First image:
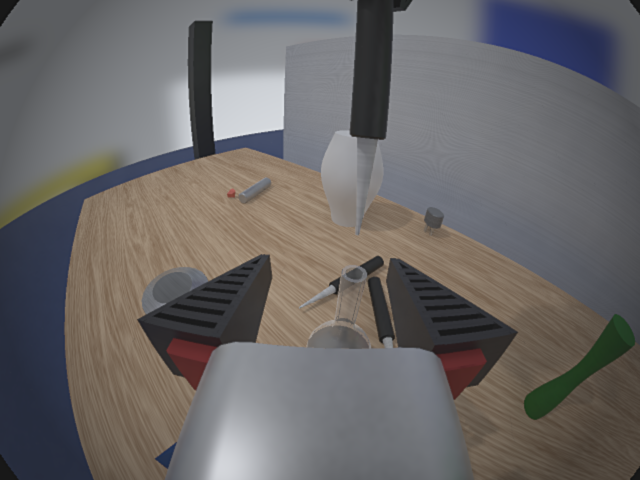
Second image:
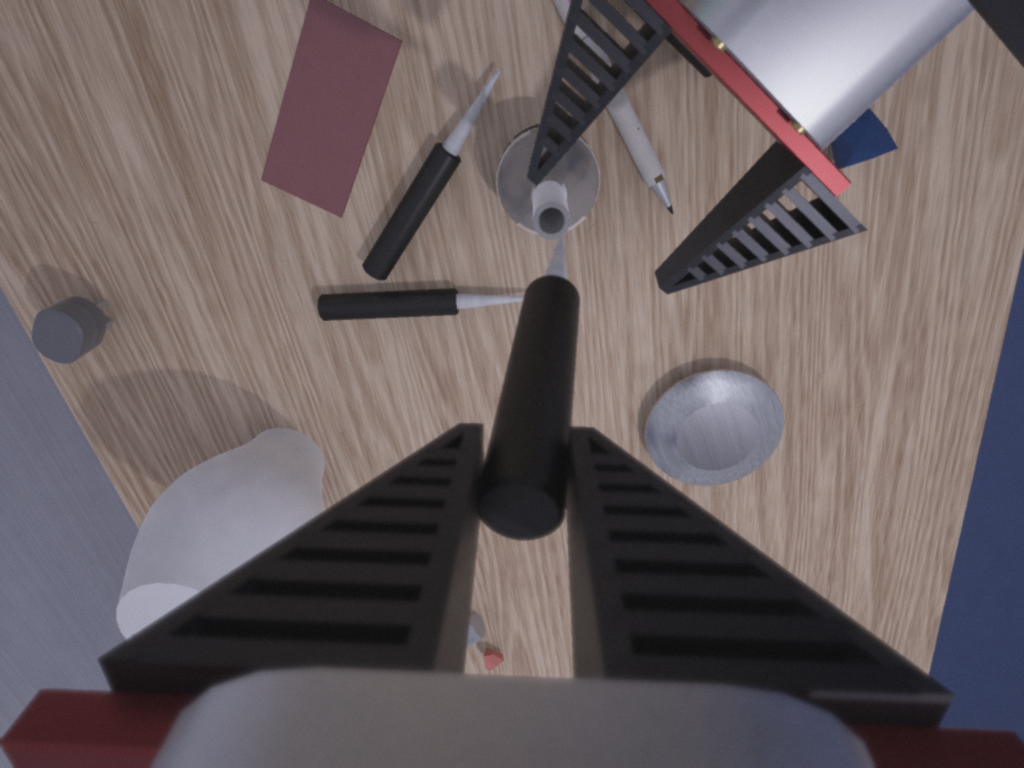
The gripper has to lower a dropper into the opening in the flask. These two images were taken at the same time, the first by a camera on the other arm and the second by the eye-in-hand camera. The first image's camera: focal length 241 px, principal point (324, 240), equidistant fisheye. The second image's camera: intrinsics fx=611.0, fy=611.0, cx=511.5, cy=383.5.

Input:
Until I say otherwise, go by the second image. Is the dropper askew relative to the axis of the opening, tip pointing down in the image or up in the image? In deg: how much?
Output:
up, 7°
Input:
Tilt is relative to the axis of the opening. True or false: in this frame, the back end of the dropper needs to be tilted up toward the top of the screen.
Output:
True
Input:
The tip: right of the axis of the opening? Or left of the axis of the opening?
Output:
right
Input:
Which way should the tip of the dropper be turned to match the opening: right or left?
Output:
Left
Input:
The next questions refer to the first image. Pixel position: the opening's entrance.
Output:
(354, 273)
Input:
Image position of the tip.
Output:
(357, 234)
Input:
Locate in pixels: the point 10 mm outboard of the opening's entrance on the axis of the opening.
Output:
(357, 259)
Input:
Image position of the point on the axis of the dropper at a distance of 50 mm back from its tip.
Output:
(368, 125)
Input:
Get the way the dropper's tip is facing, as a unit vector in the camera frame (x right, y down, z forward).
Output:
[-0.06, 0.90, 0.44]
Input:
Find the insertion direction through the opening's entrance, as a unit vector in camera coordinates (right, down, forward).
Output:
[-0.06, 0.82, 0.57]
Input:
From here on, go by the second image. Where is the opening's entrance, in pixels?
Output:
(551, 220)
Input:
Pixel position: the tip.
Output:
(561, 239)
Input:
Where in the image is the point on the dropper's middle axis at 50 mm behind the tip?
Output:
(550, 308)
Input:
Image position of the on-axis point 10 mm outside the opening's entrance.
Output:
(552, 227)
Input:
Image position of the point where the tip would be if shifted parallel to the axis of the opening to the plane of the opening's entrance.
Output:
(558, 221)
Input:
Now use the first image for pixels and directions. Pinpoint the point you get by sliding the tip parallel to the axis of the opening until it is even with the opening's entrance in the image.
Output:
(350, 275)
